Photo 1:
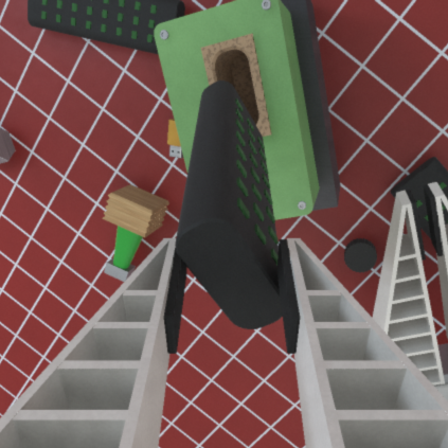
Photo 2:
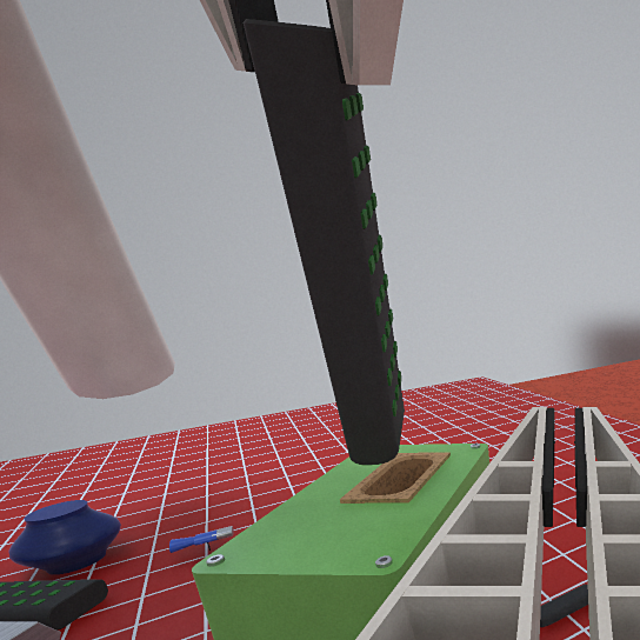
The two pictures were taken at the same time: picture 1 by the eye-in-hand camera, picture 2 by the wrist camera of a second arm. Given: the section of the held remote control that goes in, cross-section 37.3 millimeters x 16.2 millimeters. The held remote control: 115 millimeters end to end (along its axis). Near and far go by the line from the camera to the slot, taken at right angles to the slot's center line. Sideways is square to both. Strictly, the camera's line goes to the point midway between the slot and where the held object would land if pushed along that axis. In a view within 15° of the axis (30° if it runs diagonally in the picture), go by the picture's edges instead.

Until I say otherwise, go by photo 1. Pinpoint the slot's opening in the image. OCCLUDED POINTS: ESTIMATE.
(236, 91)
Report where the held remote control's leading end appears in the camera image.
(232, 120)
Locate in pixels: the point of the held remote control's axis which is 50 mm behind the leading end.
(233, 167)
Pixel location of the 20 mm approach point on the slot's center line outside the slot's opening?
(226, 91)
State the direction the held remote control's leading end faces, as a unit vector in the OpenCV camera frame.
[0.00, -0.58, 0.81]
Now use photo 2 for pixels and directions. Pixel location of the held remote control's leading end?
(379, 432)
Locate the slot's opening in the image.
(400, 473)
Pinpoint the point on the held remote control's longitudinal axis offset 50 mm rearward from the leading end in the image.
(354, 302)
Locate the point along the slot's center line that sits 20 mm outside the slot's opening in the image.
(392, 426)
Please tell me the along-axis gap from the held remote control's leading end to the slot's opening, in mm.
21.6 mm
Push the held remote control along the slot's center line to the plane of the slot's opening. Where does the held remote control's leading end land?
(388, 486)
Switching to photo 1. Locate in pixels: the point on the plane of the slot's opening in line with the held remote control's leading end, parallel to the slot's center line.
(243, 117)
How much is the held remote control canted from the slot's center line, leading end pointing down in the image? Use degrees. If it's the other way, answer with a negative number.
-16.1
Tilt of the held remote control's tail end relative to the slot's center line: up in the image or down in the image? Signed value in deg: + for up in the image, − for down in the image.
-16.1
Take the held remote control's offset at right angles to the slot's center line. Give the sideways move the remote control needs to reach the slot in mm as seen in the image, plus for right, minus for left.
-3.4 mm
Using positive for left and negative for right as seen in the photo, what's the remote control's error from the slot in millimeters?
-3.4 mm
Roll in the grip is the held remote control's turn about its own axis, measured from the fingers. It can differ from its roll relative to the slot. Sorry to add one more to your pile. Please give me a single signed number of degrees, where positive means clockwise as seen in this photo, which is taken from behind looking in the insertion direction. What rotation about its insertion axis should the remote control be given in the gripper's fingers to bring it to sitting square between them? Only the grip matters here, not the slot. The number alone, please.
30.5
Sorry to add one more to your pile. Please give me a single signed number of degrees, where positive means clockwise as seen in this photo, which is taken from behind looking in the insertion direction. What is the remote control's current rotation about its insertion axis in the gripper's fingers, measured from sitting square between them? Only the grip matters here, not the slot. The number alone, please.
-30.5
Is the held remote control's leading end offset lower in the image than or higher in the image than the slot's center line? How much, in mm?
Lower, 12.2 mm
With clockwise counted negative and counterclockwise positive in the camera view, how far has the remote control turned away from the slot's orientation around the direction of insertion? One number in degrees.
+15.9°
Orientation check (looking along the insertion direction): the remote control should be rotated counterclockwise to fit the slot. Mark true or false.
False
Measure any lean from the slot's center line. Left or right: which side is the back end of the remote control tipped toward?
Right
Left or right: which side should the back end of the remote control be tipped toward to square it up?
Left
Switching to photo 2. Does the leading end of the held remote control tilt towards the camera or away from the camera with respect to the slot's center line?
Away
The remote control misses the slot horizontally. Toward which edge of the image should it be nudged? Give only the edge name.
right
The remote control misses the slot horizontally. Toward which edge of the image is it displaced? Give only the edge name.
left
